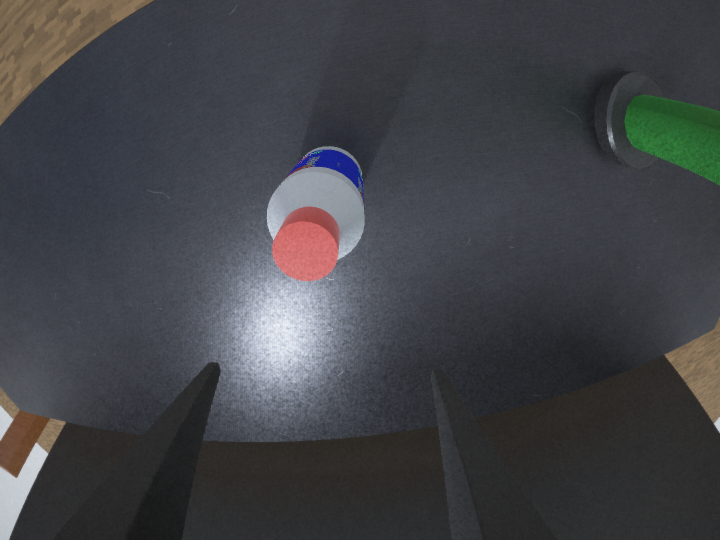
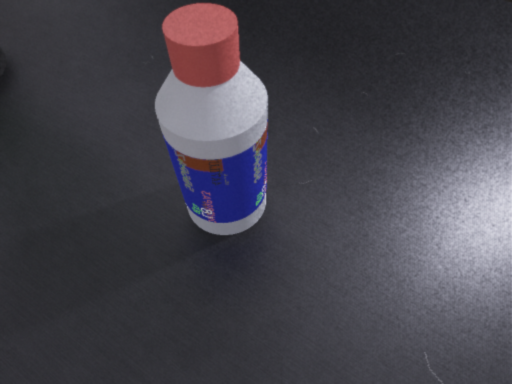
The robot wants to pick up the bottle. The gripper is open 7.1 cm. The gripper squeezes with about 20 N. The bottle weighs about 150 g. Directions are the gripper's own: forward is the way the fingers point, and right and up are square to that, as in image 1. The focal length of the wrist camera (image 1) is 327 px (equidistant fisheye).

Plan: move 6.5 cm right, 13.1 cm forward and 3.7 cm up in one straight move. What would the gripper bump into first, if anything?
The bottle
